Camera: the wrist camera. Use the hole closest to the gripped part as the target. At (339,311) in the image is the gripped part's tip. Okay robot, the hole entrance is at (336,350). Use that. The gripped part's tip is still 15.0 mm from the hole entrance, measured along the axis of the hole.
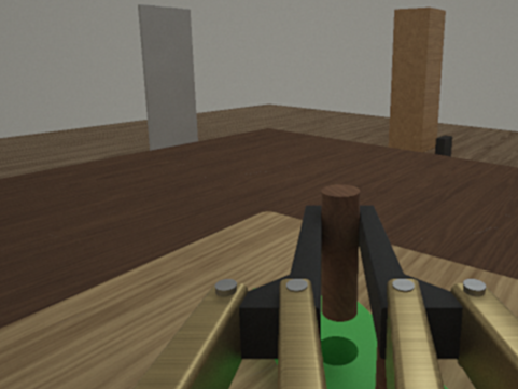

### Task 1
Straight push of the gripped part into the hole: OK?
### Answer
Yes. It's lined up and straight, so guide it straight in.
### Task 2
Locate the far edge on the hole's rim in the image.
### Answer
(336,336)
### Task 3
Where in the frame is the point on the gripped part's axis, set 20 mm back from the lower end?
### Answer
(340,258)
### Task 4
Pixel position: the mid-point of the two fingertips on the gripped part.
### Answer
(339,221)
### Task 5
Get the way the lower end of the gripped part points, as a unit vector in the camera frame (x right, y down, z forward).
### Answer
[0.00, 0.98, 0.22]
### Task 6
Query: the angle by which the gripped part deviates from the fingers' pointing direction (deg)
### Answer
90
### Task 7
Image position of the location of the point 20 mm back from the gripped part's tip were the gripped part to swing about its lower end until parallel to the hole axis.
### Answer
(340,258)
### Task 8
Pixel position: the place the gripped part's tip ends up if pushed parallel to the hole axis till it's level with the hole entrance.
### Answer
(338,348)
